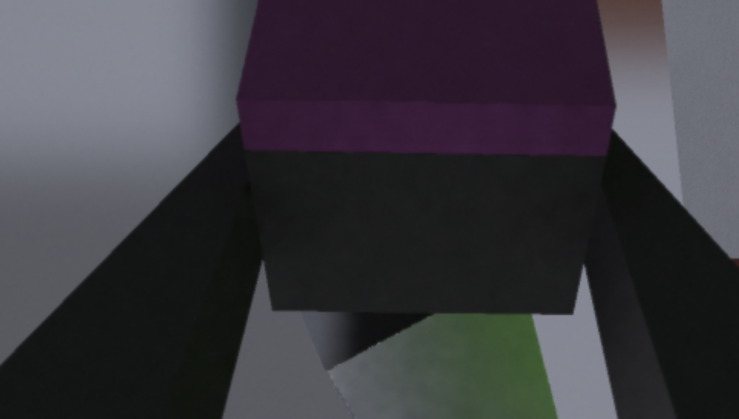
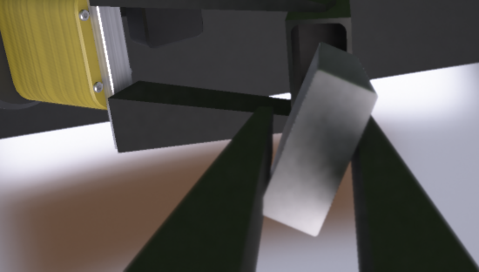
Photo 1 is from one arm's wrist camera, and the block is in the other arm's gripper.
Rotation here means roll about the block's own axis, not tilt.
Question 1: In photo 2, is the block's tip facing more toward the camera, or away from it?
away
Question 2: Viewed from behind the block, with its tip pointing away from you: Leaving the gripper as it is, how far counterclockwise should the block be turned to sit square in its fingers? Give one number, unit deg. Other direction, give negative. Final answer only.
20.5
